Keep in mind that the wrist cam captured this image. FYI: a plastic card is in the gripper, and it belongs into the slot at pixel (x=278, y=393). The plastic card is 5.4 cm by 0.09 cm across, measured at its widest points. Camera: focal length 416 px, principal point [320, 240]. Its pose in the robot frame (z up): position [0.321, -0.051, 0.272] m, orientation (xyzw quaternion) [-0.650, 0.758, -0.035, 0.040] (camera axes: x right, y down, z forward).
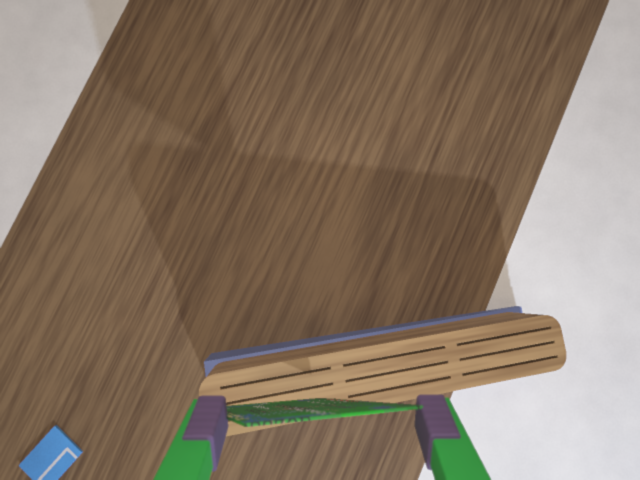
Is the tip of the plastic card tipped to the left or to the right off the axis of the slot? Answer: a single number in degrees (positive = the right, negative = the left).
-14.8
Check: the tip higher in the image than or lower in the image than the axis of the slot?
lower
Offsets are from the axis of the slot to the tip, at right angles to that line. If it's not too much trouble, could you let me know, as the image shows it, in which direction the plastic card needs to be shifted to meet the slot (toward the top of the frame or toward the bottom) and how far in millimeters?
Toward the top of the frame, 1 mm
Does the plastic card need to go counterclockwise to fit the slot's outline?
Yes
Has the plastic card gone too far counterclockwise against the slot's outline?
No
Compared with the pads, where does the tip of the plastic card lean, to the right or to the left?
left
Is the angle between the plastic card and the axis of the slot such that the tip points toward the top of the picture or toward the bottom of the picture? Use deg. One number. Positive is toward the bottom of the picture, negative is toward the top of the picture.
11.3
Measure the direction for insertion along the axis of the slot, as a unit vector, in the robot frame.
[0.00, 0.13, -0.99]
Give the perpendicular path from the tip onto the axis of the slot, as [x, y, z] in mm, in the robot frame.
[0.2, -6.3, -0.9]
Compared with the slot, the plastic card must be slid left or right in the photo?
Right
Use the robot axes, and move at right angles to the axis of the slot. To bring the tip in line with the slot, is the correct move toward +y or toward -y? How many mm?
6 mm -y
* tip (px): [265, 403]
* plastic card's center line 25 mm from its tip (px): [280, 405]
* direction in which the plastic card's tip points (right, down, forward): [-0.36, 0.31, 0.88]
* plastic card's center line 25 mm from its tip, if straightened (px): [264, 420]
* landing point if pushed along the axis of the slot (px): [265, 396]
